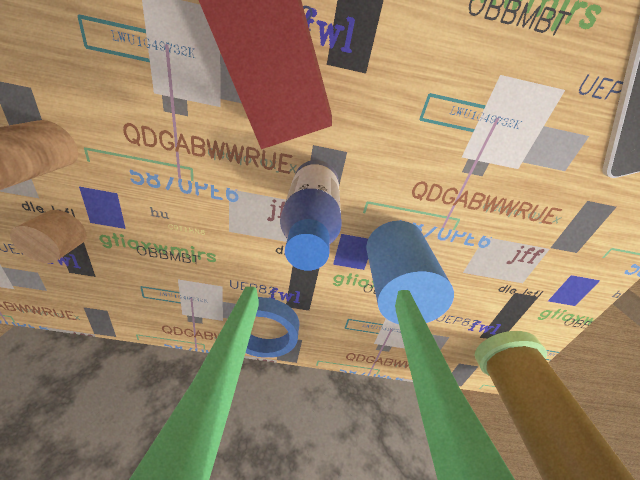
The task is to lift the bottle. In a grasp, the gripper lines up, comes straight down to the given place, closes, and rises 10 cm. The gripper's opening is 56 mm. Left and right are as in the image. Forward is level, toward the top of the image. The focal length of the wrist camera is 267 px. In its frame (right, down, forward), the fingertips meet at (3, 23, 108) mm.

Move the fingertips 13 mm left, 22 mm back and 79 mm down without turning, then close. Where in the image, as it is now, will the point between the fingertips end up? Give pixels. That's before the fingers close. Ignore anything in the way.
(308, 237)

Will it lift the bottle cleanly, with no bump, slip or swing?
Yes
